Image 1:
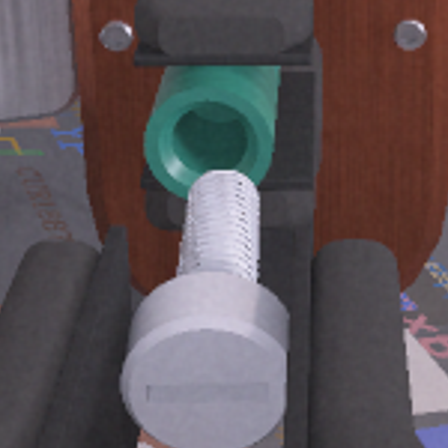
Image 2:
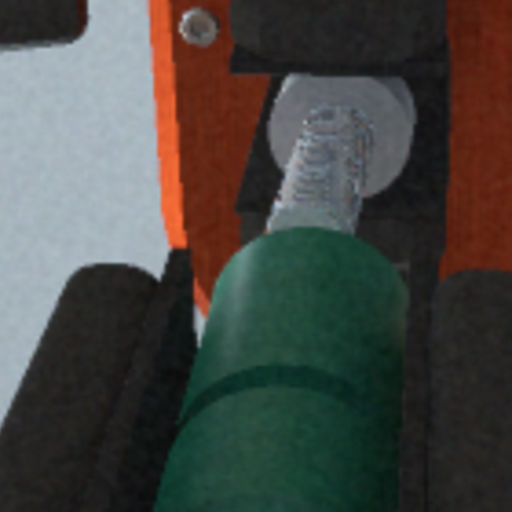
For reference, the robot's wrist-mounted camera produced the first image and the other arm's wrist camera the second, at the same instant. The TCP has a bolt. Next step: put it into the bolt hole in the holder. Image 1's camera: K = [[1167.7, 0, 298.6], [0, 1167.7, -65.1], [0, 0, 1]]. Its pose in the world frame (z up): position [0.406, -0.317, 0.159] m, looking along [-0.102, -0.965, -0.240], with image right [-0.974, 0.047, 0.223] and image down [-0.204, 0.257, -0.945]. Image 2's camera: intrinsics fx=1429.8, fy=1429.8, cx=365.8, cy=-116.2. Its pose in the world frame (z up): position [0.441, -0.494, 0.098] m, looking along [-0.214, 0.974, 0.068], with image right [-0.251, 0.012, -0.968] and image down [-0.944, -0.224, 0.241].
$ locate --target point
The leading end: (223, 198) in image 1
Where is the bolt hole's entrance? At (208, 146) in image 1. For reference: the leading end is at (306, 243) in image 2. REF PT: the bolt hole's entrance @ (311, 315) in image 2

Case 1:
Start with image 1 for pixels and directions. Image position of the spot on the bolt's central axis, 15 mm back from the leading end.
(214, 318)
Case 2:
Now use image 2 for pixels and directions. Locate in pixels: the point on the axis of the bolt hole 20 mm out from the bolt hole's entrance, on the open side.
(336, 156)
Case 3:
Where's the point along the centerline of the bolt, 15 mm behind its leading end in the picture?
(335, 148)
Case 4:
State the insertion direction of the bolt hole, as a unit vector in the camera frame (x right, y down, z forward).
[-0.05, 0.29, -0.96]
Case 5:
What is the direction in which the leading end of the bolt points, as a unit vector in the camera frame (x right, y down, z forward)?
[-0.11, 0.26, -0.96]
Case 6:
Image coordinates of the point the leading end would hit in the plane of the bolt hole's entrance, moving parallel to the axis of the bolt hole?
(287, 350)
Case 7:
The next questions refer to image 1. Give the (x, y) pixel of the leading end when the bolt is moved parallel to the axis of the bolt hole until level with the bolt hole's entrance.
(234, 131)
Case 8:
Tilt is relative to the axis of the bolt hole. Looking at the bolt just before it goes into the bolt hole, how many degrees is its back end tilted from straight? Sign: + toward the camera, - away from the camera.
-3°
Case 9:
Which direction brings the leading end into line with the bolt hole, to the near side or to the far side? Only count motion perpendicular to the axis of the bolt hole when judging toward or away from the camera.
far side
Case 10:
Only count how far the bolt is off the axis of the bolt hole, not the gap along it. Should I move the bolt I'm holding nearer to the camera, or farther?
I should move it farther.
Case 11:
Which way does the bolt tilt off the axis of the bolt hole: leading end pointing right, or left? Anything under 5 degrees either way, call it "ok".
ok
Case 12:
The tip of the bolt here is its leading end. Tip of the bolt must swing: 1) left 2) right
2
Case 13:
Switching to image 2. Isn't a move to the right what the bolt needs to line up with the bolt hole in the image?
Yes
